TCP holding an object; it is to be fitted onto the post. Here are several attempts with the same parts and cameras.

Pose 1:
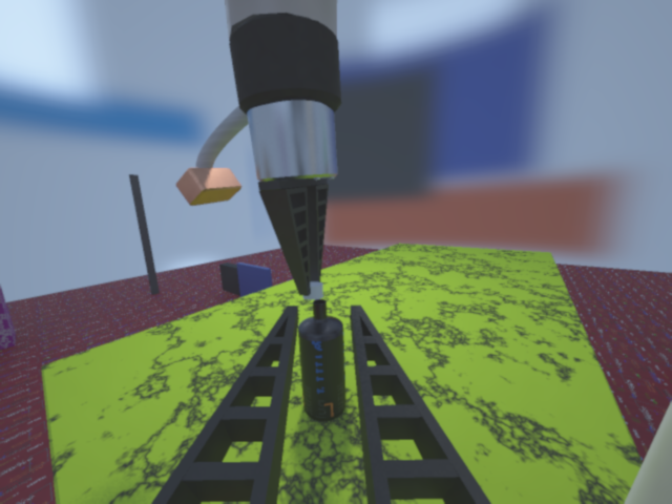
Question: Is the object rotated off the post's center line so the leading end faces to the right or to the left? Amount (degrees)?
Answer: Left, 1.9°

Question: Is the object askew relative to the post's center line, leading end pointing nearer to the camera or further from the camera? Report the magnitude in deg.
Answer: Nearer, 4.7°

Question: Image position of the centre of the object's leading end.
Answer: (312, 297)

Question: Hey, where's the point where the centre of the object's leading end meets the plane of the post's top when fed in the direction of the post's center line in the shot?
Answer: (313, 301)

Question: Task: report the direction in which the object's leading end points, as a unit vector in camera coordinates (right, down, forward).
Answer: [0.02, 0.99, 0.10]

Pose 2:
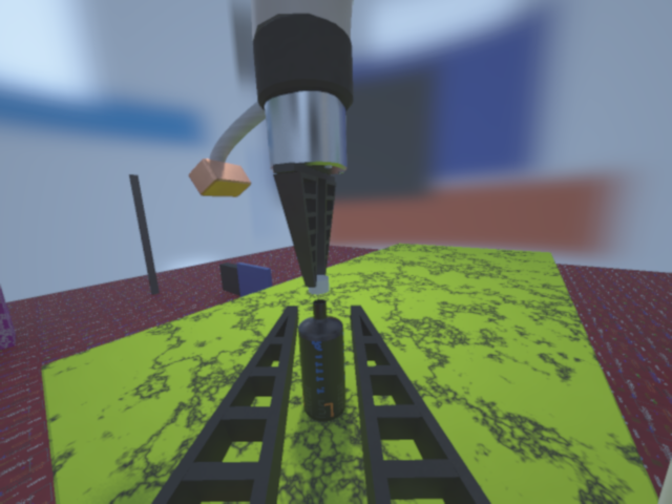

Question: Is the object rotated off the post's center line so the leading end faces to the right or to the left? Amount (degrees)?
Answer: 0.0°

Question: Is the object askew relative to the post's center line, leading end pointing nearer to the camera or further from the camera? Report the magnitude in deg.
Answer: 0.0°

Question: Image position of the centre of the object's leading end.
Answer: (318, 290)

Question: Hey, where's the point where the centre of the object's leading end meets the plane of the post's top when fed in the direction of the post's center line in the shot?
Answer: (319, 301)

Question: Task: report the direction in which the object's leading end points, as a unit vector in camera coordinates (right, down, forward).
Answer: [0.04, 0.98, 0.19]

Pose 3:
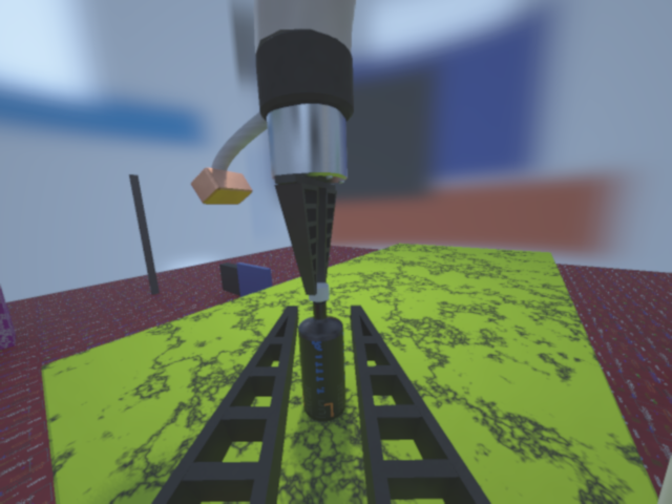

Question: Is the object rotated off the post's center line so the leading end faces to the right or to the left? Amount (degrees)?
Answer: Left, 0.6°

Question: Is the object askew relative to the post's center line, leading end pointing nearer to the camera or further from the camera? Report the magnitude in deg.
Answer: Nearer, 1.9°

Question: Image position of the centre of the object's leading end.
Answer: (319, 298)

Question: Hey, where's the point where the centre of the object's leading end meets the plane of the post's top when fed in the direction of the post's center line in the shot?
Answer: (319, 301)

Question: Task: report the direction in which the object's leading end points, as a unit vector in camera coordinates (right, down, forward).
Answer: [0.03, 0.99, 0.15]

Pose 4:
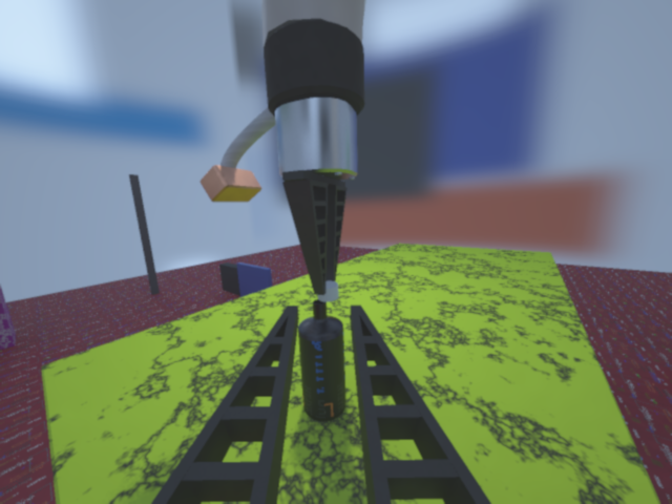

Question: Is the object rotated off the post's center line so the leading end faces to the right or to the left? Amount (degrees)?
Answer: Right, 2.6°

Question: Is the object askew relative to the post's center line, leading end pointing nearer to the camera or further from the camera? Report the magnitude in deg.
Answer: Further, 3.4°

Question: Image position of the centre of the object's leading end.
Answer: (328, 297)

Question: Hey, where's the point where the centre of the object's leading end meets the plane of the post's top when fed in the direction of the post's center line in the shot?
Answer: (328, 302)

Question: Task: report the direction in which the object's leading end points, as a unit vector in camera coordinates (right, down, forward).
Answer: [0.09, 0.97, 0.25]

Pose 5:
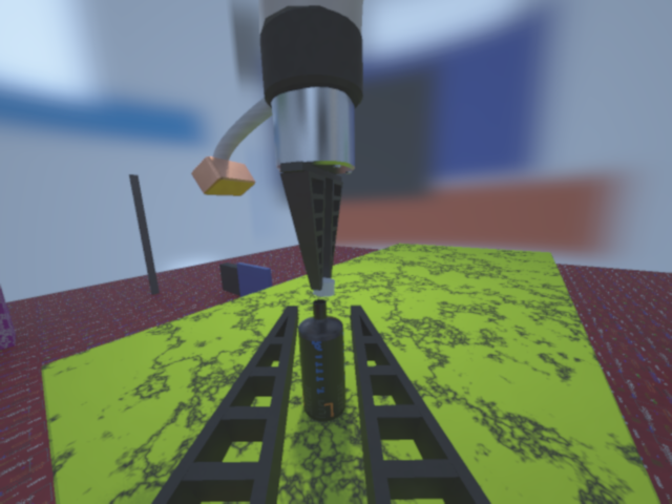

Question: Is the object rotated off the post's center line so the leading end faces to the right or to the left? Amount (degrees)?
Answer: Left, 4.5°

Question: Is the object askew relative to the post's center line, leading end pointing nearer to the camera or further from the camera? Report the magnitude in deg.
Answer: Nearer, 3.3°

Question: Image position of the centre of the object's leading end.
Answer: (323, 293)

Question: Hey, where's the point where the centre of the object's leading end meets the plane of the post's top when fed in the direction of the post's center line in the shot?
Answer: (324, 304)

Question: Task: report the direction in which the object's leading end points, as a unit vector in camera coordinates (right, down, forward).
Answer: [-0.03, 0.99, 0.13]

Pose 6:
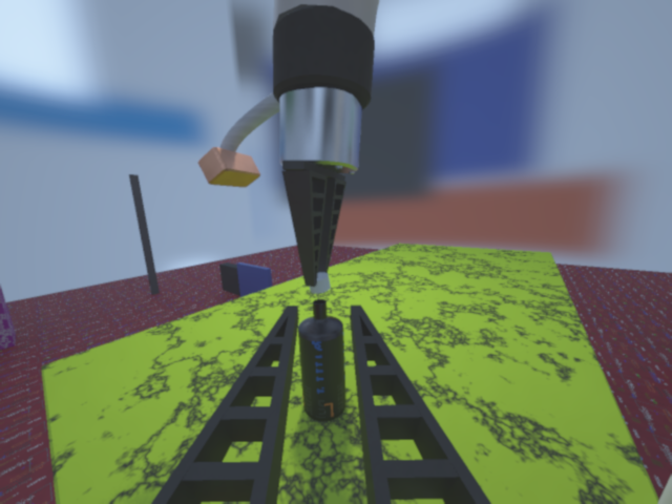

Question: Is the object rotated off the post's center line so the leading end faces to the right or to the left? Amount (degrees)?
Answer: Right, 8.5°

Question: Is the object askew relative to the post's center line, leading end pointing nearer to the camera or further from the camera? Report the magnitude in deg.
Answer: Further, 5.9°

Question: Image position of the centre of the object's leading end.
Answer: (320, 288)

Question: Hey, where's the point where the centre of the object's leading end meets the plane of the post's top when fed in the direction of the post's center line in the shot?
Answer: (321, 301)

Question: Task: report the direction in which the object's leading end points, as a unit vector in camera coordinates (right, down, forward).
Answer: [0.18, 0.94, 0.29]

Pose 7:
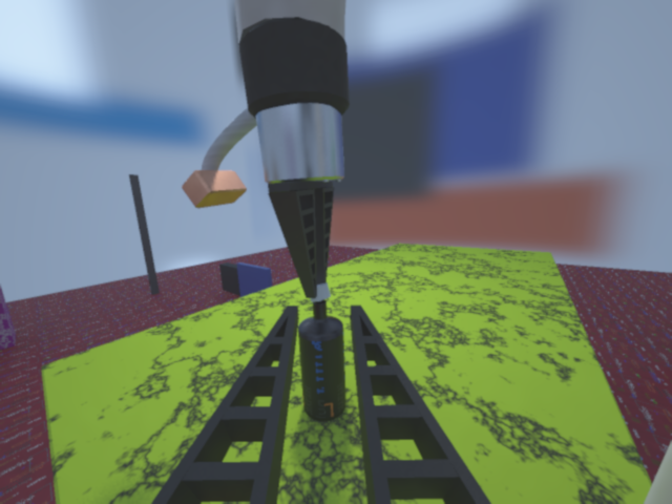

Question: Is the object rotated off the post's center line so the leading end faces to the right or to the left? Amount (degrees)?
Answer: Right, 11.9°

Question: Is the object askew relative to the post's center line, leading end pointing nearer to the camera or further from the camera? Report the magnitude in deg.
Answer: Nearer, 12.1°

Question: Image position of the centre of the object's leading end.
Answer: (320, 298)

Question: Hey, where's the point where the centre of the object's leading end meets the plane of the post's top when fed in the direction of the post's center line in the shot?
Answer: (321, 301)

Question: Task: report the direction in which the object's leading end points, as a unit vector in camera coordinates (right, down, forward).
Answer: [0.26, 0.97, -0.01]

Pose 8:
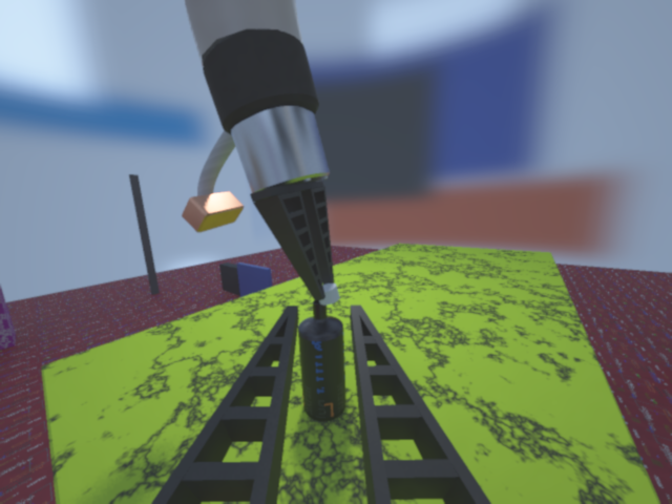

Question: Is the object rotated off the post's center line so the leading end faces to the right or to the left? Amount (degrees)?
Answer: Right, 13.3°

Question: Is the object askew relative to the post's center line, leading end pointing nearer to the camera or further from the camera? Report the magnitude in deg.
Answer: Further, 2.3°

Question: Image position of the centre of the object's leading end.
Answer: (329, 299)

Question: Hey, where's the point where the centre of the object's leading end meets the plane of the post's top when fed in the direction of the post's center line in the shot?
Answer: (329, 302)

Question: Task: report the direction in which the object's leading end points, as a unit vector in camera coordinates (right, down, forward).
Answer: [0.27, 0.94, 0.23]
